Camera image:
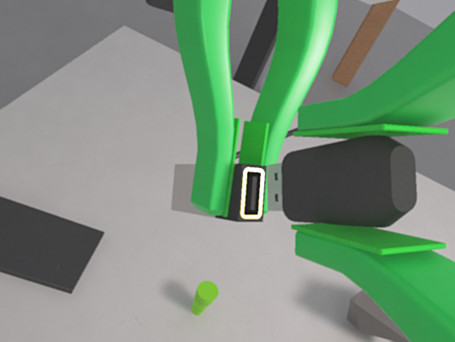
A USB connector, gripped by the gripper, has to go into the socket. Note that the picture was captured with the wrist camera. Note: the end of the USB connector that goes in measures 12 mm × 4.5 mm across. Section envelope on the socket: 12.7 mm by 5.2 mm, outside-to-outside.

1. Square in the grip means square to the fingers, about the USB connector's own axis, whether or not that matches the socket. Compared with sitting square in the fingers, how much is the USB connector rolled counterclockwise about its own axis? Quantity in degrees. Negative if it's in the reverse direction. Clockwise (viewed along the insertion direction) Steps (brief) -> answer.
Across its tip, its midline runs from [274, 165] to [275, 210]
Square in the fingers, that would run from [274, 165] to [275, 210]
So it's rolled about 0°
=> 0
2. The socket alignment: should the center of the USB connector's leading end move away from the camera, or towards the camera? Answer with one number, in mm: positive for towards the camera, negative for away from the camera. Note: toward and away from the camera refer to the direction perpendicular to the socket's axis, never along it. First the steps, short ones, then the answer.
Tip at [274, 187], socket at [252, 193]
Gap along the axis ≈ 13.2 mm
Pushed straight in, it lands at [248, 186]
Its miss has a component of 4.9 px towards the camera
Scale that way ≈ 2.99 px/mm
Offset = 4.9 / 2.99 = 1.6 mm
=> -1.6
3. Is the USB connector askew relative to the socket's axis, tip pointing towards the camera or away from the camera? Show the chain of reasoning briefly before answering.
If it were straight, the USB connector would be seen about 35° from end-on
It's seen about 26° from end-on
Its rear end leans 35 - 26 = 9° towards the camera, so its tip points away from the camera
=> Away
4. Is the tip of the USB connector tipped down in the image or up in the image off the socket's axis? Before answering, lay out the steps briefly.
Tip at [274, 187]
50 mm back along its center line: [402, 178]
If it were straight, that would be at [433, 197]
The difference has a component of 16.0 px up in the image
At about 5.76 px/mm, that's 16.0 / 5.76 = 2.8 mm
Its rear end leans asin(2.8 / 50) = 3° that way, so its tip points down in the image
=> Down
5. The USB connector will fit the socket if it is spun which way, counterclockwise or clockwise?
clockwise
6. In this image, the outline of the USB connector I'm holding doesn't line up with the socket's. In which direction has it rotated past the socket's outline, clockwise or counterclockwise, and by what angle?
Counterclockwise, 4°.
